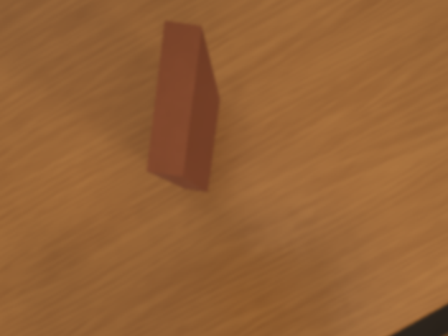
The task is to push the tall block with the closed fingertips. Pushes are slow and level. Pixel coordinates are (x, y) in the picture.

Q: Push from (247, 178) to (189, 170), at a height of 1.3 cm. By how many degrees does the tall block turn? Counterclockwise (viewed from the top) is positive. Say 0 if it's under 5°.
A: -32
